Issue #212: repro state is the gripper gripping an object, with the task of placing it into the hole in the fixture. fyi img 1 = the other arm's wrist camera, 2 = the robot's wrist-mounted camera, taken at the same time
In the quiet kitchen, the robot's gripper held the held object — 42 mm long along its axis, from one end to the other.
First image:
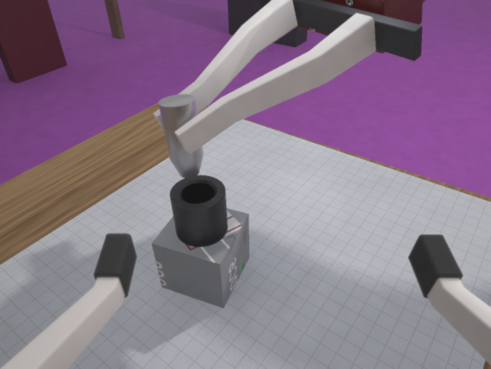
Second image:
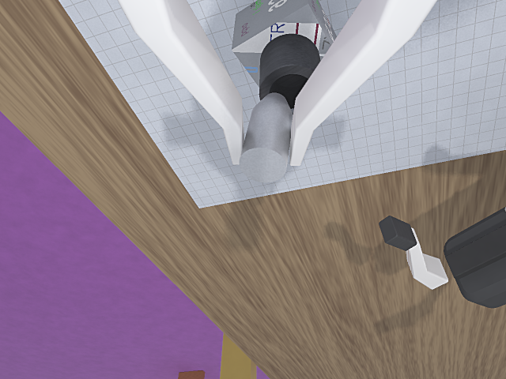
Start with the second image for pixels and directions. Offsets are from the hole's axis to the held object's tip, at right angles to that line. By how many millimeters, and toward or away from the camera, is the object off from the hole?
1.1 mm toward the camera.
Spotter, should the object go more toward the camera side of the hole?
No
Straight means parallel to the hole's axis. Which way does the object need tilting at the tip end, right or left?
Left
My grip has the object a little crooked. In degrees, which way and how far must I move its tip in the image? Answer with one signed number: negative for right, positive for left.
7°
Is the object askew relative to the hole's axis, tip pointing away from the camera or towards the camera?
away
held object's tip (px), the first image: (189, 173)
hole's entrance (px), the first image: (197, 191)
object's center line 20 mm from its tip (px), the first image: (184, 140)
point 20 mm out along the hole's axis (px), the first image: (194, 161)
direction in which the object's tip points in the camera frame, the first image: [0.09, 0.85, 0.52]
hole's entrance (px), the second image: (291, 94)
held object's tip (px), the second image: (275, 102)
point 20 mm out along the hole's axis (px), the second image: (293, 120)
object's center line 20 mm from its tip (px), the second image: (269, 130)
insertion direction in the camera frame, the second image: [0.02, -0.75, 0.66]
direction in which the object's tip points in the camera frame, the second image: [0.15, -0.73, 0.66]
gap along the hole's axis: 7.6 mm
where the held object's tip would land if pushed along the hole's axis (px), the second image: (274, 93)
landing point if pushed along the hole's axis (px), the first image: (191, 183)
